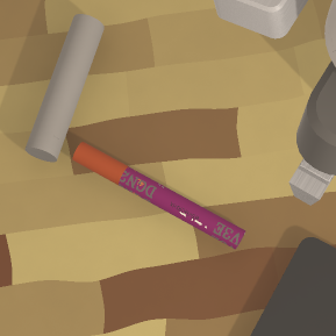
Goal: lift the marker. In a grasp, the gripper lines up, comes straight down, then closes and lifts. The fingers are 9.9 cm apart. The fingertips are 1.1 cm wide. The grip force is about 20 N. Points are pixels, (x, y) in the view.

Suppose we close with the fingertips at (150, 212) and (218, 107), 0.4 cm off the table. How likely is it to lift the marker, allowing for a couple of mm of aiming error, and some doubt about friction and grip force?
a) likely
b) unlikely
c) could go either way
a
